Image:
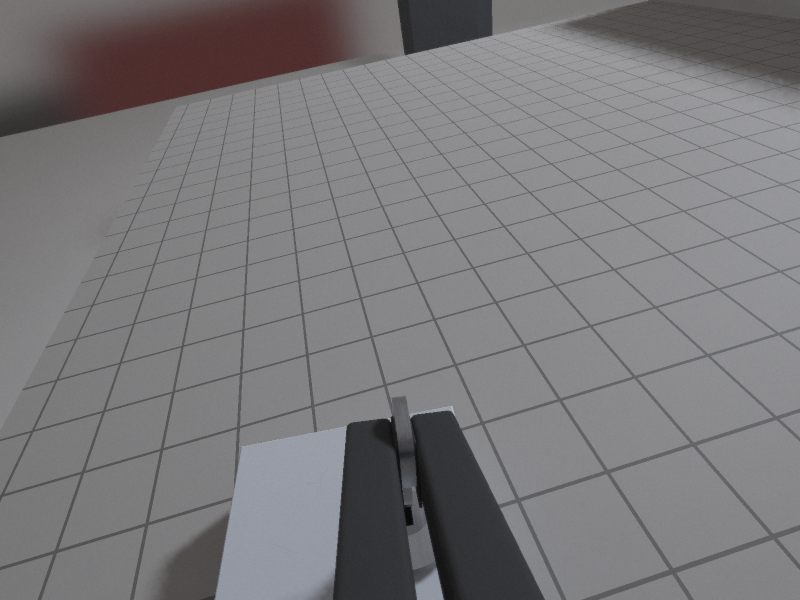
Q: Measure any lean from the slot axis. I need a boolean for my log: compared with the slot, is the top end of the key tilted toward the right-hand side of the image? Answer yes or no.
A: yes

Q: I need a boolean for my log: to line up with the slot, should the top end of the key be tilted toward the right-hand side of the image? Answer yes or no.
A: no

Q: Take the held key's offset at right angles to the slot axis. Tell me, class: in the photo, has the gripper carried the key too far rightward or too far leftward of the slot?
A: It has carried it too far rightward.

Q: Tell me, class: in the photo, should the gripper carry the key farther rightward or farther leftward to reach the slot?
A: It should carry it farther leftward.

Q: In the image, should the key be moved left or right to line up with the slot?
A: Left

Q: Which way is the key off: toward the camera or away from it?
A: Away from the camera, 0.7 mm.

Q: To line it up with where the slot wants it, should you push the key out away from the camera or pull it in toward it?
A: Pull in

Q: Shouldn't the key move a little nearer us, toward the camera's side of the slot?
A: Yes
